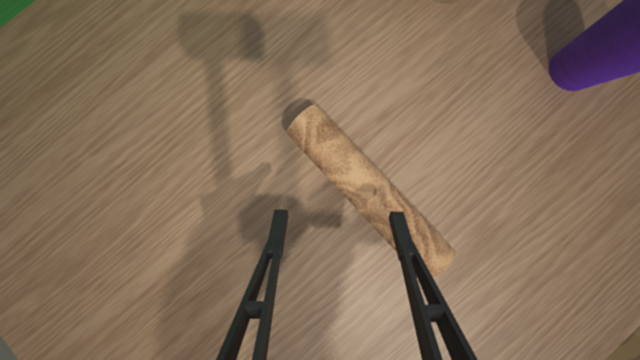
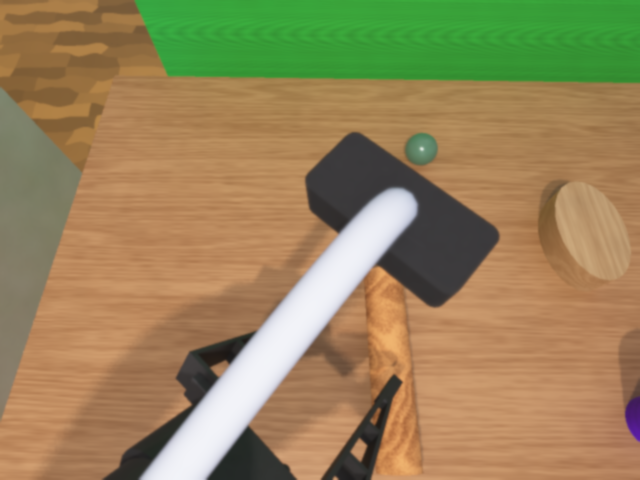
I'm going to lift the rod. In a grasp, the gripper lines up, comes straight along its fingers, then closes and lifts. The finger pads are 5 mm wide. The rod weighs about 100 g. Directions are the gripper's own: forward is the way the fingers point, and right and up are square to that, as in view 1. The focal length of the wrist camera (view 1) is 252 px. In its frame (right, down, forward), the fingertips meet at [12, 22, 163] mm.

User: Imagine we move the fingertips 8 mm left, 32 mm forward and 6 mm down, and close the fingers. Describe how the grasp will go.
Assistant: The fingers miss it, and close on air.

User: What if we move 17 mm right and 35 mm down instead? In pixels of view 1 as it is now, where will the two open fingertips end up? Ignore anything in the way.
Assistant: [315, 245] and [403, 247]
